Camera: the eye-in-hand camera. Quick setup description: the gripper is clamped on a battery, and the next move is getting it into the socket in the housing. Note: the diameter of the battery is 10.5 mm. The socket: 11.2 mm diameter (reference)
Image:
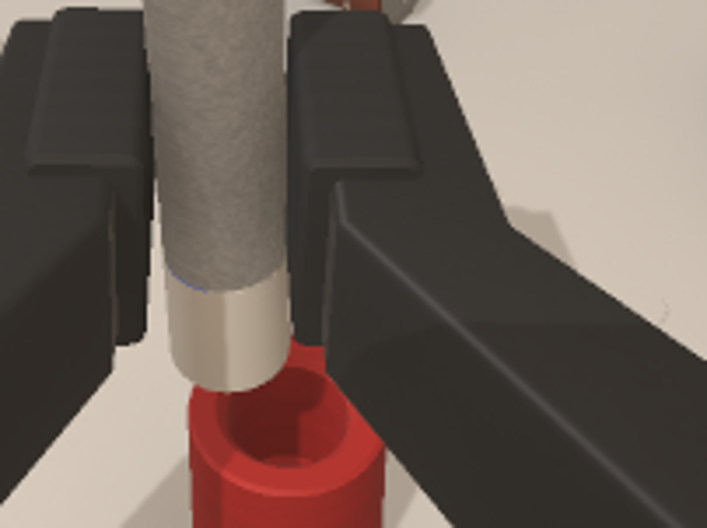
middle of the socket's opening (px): (287, 406)
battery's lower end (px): (230, 345)
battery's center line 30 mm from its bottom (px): (216, 69)
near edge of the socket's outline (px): (289, 458)
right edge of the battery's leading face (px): (287, 344)
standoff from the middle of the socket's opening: 8.2 mm
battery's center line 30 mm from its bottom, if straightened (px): (223, 57)
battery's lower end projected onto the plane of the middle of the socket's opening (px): (231, 413)
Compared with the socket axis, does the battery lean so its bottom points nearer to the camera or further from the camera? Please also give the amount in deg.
further, 3°
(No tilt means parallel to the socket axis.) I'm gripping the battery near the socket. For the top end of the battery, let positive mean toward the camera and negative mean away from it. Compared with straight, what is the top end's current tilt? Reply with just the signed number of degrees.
3
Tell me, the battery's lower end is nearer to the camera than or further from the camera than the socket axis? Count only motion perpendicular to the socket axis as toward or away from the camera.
nearer
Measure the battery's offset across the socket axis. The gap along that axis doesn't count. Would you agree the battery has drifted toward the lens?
Yes
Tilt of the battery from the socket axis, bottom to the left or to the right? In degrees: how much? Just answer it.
right, 1°
